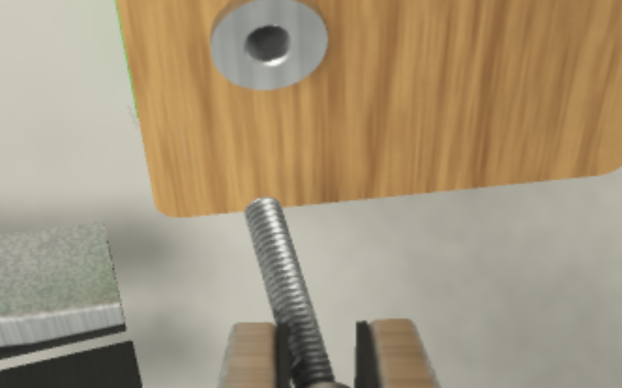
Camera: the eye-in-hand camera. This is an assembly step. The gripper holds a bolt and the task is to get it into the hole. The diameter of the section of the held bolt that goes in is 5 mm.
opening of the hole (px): [269, 45]
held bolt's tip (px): [262, 208]
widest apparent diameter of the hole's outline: 46 px
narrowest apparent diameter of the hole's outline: 36 px
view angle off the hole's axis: 40.4°
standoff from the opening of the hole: 16.3 mm
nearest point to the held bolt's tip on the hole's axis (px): [279, 135]
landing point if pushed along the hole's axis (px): [253, 120]
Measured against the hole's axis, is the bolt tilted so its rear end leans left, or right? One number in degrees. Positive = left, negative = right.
-8.2
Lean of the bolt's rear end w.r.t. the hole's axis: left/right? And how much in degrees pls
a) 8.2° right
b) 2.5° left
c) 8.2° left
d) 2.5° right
a
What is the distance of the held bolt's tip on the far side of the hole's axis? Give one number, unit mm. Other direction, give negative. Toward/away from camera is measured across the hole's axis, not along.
+12.7
